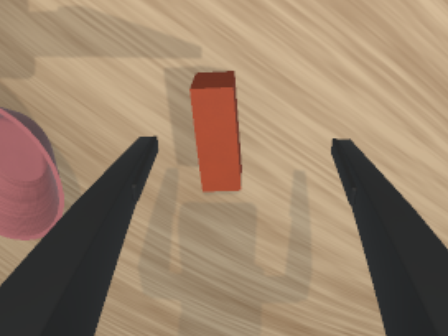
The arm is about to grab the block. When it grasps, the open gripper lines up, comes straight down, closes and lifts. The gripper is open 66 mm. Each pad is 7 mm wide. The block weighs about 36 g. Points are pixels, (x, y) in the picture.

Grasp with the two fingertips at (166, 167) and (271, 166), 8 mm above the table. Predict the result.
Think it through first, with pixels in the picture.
Way in: clear.
The fingers overlap it by 18 mm from their tips.
Width at the pads: 22 mm
Once gripped, the pads press on it head-on.
Weight: about 36 g
Center of mass: (218, 132), 28 mm horizontally from the middle of where it's gripped
The pads can hold that.
Answer: It's held firmly, and lifts cleanly.
